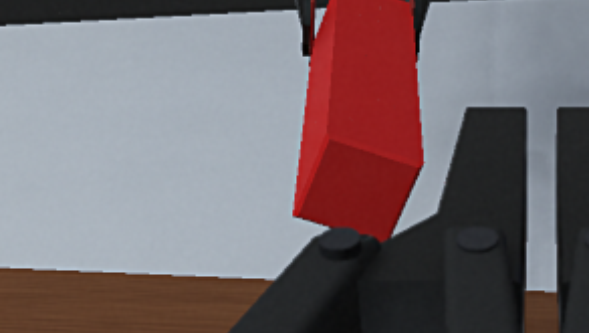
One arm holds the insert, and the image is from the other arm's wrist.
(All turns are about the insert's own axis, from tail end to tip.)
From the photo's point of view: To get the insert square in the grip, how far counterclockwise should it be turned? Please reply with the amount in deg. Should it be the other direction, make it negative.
17.8

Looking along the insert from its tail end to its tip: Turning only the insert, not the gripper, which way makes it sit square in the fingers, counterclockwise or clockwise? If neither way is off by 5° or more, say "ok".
clockwise

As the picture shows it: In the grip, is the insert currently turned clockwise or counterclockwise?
clockwise
